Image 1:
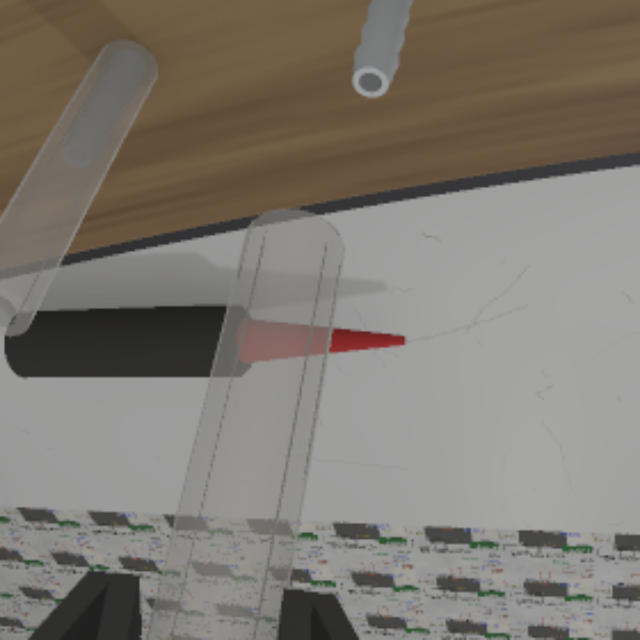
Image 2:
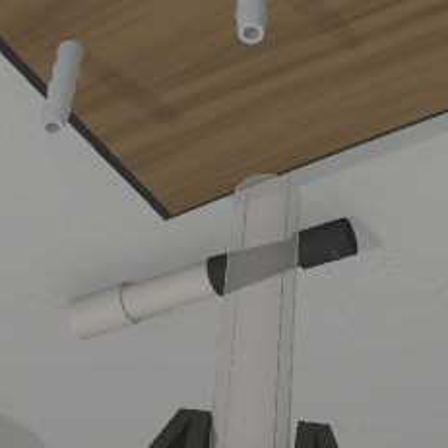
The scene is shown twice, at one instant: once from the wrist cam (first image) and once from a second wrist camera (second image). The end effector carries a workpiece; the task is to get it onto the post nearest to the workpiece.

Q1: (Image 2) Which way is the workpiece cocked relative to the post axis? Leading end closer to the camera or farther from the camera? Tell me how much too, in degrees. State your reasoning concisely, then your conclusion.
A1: If it were straight, the workpiece would be seen about 47° from end-on
It's seen about 46° from end-on
Its back end leans 47 - 46 = 1° closer to the camera, so its leading end points farther from the camera
Answer: 1 degree farther

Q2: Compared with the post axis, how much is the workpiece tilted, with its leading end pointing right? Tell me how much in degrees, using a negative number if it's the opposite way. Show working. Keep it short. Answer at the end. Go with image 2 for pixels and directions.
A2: Leading end at (267, 195)
30 mm back along its center line: (252, 399)
If it were straight, that would be at (270, 403)
The difference has a component of 18.4 px left
At about 9.43 px/mm, that's 18.4 / 9.43 = 2.0 mm
Its back end leans asin(2.0 / 30) = 4° that way, so its leading end points right
Answer: 4

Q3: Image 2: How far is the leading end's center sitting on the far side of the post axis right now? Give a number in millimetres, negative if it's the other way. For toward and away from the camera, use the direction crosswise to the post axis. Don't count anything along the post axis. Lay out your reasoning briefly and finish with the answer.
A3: Image 2: leading end at (267, 195), post at (251, 33)
Image 1: leading end at (295, 243), post at (370, 82)
Let g be the gap along the axis, d the offset away from image 2's camera, and s the offset to the right in image 2
s ≈ 2.4 mm
In image 2 it looks 20.3 mm out along the axis: 0.6 g + 0.8 d - 0.01 s = 20.3
In image 1 it looks 14.4 mm out along the axis: 0.56 g - 0.83 d + 0.05 s = 14.4
Solving: g = 29.9 mm, d = 3.0 mm
Answer: 3.0
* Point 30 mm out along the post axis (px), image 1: (318, 276)
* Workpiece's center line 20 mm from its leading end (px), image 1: (254, 441)
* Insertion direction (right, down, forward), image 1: [0.26, -0.80, 0.54]
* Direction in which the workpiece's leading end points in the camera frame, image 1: [0.20, -0.83, 0.52]
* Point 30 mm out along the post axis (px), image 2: (248, 179)
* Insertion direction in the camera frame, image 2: [-0.07, -0.82, 0.57]
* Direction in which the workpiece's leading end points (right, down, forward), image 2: [-0.01, -0.80, 0.60]
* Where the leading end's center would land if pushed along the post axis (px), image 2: (266, 49)
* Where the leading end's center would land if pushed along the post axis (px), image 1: (352, 54)

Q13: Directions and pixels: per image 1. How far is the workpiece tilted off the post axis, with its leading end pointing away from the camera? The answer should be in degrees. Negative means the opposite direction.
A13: -1

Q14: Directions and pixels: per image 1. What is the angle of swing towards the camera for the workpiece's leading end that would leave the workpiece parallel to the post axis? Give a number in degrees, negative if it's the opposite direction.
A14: -1
